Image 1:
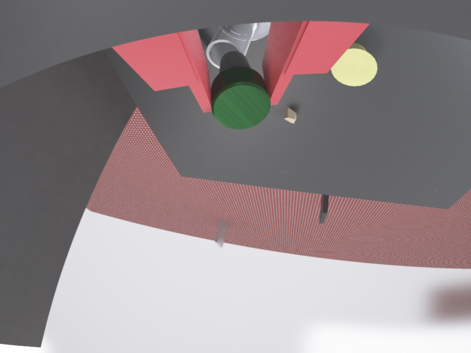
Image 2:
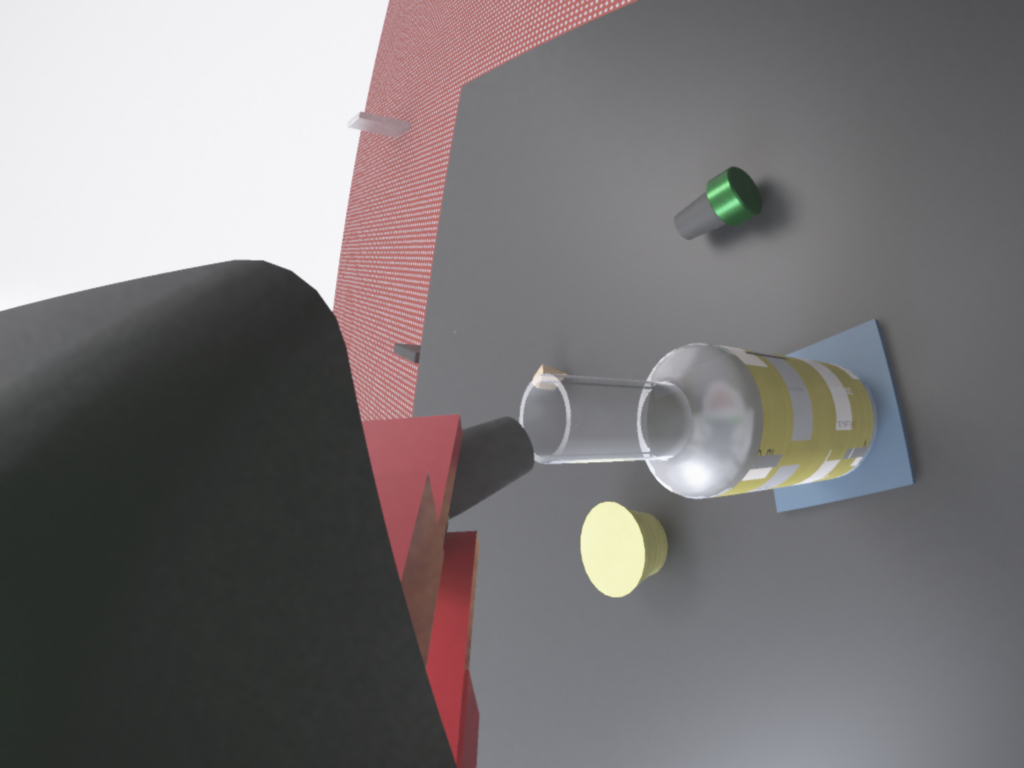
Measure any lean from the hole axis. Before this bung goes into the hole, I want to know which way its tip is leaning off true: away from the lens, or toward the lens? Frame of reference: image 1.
Away from the lens
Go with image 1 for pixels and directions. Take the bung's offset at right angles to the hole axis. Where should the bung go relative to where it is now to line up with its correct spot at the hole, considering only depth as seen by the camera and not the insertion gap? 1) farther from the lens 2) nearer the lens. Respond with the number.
1
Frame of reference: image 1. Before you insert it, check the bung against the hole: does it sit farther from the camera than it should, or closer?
Closer
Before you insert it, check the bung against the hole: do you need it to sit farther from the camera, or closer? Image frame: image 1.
Farther
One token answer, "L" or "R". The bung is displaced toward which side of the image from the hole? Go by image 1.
R
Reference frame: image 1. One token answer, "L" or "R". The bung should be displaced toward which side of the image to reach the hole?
L
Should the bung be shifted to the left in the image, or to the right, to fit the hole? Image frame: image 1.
It should be shifted to the left.
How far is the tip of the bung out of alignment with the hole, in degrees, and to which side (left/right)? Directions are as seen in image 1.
14 degrees, left
